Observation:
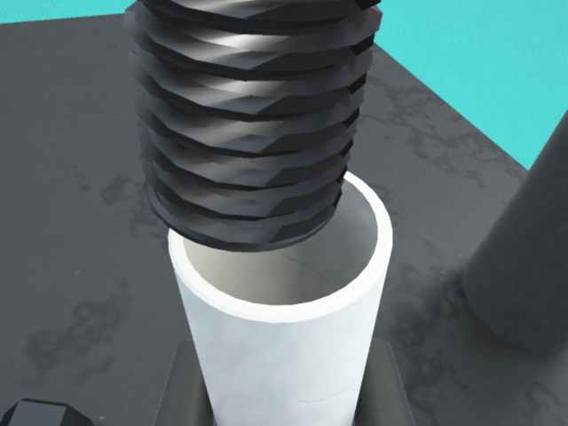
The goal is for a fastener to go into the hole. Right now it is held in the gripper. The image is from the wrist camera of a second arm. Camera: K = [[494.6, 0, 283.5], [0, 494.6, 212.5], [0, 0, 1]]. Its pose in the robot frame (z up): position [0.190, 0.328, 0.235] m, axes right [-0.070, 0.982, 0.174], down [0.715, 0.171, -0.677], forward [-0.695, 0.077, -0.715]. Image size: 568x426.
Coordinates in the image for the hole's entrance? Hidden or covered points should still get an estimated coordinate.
(280, 223)
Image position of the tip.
(244, 186)
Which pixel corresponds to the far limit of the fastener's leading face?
(243, 136)
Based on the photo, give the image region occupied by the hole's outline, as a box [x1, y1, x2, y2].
[182, 161, 377, 305]
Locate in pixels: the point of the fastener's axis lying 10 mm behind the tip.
(249, 99)
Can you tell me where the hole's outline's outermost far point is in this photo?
(274, 161)
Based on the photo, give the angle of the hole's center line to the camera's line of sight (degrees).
43°
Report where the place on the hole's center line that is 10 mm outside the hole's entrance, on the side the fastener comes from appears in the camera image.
(278, 148)
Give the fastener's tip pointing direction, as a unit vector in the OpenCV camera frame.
[-0.10, 0.73, 0.67]
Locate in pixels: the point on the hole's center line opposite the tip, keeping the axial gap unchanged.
(279, 196)
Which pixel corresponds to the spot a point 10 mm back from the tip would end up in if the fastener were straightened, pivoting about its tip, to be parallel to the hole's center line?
(236, 102)
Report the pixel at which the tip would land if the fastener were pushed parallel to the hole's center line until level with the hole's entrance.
(247, 213)
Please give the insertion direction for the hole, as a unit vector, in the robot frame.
[0.00, 0.18, -0.98]
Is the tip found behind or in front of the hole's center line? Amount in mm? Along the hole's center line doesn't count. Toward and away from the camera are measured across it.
Behind, 1.7 mm
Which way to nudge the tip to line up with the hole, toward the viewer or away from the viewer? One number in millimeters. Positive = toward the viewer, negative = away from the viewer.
1.7
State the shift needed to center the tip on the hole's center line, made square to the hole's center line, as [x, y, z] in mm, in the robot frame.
[1.2, 3.6, 0.7]
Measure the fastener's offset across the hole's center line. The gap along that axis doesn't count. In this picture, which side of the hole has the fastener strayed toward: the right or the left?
It has strayed toward the left.
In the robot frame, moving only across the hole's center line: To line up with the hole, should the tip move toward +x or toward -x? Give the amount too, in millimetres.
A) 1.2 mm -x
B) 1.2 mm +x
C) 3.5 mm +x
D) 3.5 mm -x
B
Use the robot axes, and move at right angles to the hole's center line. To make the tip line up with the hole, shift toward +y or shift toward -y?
+y
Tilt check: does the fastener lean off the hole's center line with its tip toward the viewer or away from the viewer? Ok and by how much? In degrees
Toward, 3°
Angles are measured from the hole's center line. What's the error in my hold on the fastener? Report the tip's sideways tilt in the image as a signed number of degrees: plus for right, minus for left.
-6°
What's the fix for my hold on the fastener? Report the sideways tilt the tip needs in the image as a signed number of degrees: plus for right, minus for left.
6°
